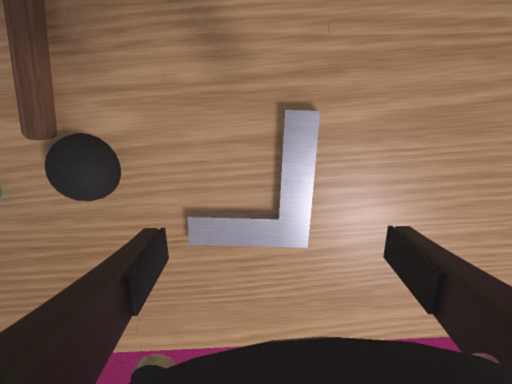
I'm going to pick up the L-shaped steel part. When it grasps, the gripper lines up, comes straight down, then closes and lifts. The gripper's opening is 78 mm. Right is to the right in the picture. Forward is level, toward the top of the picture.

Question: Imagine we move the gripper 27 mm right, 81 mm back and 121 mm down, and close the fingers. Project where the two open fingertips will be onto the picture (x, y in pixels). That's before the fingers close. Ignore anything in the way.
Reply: (251, 258) and (343, 257)

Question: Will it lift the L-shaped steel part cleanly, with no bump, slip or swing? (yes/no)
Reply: no
